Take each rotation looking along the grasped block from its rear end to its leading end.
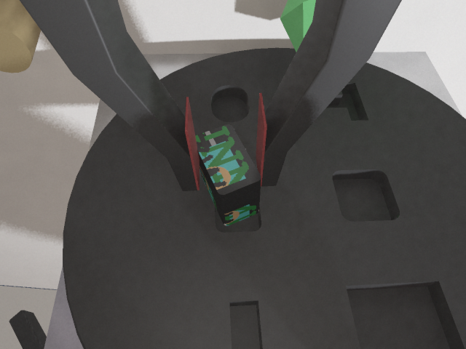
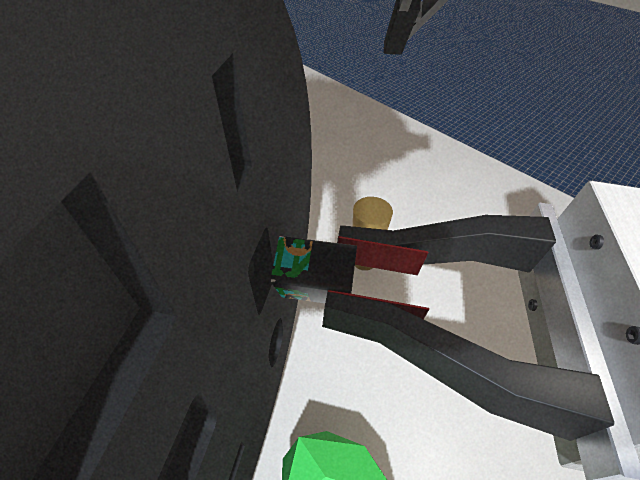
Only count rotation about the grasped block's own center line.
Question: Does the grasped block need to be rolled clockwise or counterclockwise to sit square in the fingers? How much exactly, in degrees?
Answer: 20° clockwise
